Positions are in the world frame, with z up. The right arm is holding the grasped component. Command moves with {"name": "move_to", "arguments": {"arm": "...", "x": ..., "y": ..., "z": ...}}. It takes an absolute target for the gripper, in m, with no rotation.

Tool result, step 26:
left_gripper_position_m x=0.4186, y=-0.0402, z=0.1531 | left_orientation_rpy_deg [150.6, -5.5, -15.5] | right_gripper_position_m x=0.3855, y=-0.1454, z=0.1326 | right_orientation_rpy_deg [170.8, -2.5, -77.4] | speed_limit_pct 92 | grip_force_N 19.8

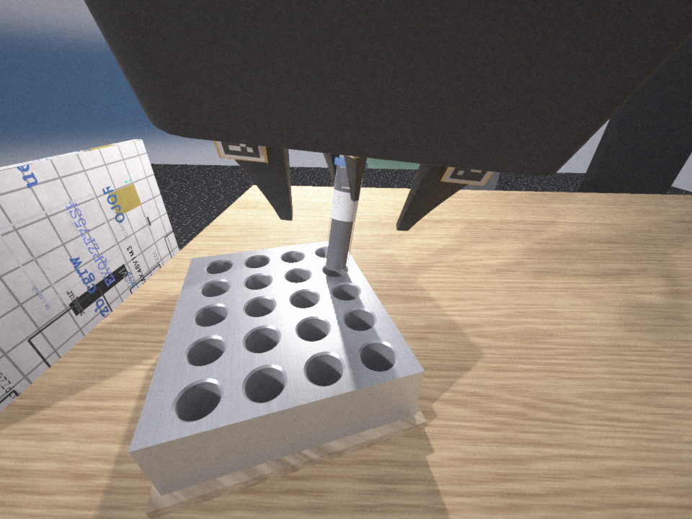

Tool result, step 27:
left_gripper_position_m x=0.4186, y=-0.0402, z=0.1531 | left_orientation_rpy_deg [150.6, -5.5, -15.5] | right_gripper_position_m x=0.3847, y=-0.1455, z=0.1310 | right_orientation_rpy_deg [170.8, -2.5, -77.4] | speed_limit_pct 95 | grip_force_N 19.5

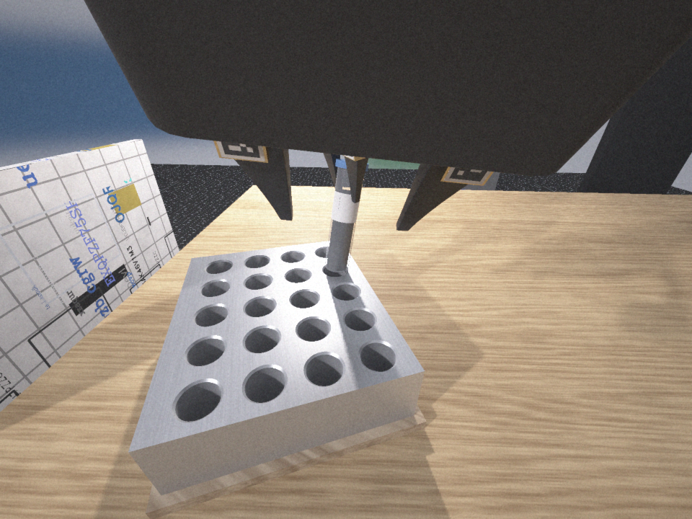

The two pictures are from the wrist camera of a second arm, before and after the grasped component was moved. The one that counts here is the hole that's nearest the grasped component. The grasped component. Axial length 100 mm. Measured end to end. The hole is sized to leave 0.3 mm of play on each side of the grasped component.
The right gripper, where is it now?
x=0.3847, y=-0.1455, z=0.1310
